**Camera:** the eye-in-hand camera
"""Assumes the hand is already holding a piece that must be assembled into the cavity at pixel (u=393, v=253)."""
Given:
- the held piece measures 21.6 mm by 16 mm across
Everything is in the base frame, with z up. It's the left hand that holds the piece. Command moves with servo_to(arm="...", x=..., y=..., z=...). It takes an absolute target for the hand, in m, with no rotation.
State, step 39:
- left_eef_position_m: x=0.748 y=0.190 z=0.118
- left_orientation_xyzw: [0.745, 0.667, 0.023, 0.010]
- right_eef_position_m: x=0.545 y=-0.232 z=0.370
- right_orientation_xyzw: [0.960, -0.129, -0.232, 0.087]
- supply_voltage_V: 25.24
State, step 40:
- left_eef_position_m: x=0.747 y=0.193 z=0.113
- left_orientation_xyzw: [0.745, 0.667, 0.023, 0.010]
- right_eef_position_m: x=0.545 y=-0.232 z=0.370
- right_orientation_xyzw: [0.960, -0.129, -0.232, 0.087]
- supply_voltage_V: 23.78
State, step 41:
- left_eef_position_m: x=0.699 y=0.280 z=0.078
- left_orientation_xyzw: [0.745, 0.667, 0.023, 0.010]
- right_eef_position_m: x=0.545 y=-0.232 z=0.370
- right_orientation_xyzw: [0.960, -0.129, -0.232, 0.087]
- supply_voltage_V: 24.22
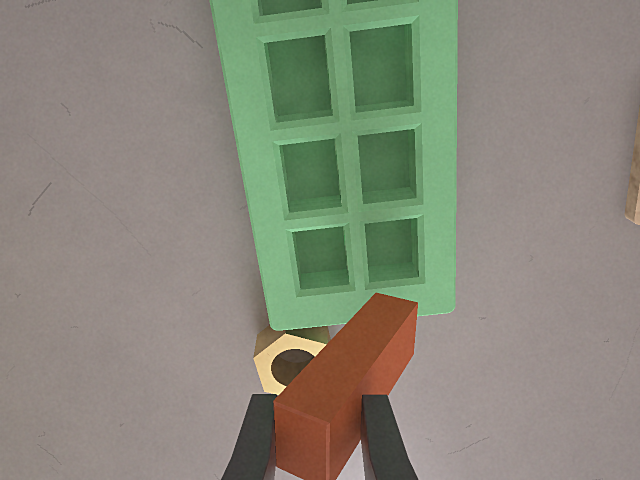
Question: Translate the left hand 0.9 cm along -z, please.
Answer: servo_to(arm="left", x=0.699, y=0.280, z=0.069)
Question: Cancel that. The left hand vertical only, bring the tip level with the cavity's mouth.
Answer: servo_to(arm="left", x=0.699, y=0.280, z=0.066)
